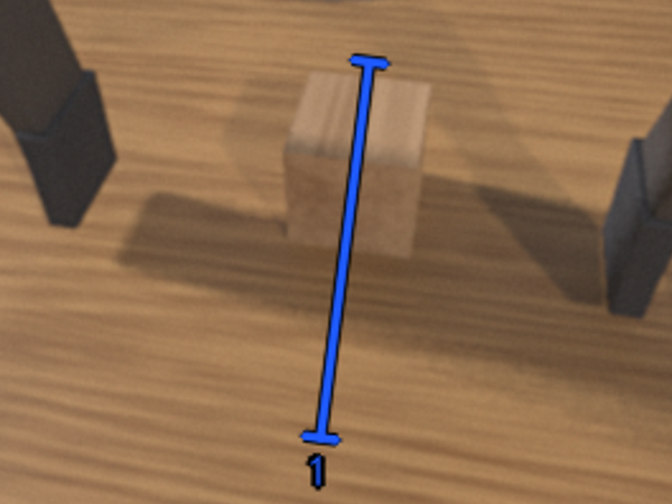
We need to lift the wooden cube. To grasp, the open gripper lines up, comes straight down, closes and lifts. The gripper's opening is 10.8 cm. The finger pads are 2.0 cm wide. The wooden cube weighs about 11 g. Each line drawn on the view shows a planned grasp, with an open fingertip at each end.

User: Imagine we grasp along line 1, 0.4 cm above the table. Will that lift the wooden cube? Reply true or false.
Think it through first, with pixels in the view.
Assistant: Open fingertips: [320, 438] and [369, 61]
Way in: clear.
The fingers overlap it by 2.3 cm from their tips.
Width at the pads: 2.6 cm
Once gripped, the pads press on it head-on.
Weight: about 11 g
Center of mass: [359, 162], 0.1 cm horizontally from the middle of where it's gripped
The pads can hold that.
Answer: true
